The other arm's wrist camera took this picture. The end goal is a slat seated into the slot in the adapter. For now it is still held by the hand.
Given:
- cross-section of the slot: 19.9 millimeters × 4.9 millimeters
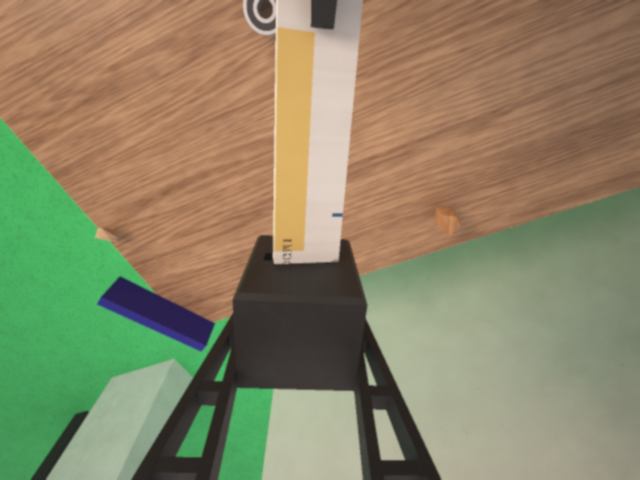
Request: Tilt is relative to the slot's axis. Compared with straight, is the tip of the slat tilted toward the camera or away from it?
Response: The tip is tilted 3° toward the camera.
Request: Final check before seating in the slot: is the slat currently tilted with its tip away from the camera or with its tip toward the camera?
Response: It is tilted with its tip 3° toward the camera.
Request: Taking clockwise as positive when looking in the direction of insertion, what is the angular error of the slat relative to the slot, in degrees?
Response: -11°
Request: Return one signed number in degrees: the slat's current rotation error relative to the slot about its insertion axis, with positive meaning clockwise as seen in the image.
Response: -11
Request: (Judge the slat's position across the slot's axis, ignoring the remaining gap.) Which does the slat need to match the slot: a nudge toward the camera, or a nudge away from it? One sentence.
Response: It needs a nudge away from the camera.
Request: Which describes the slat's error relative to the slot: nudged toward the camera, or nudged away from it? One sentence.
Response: It's nudged toward the camera.
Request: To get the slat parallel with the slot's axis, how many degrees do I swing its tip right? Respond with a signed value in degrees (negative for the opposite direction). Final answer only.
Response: 0
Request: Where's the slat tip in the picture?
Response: (305, 260)
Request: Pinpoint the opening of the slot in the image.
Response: (297, 258)
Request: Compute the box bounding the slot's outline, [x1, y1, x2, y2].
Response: [263, 252, 329, 263]
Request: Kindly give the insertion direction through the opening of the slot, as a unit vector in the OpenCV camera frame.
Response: [-0.07, 0.91, 0.40]
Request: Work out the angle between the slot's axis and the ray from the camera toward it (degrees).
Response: 63
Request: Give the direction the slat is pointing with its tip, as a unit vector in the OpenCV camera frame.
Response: [-0.06, 0.94, 0.35]
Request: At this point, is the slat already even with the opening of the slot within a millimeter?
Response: Yes
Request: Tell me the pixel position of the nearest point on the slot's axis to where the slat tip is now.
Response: (297, 257)
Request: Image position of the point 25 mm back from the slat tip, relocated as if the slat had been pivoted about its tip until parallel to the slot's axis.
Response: (310, 177)
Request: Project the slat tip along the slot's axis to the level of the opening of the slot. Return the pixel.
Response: (305, 261)
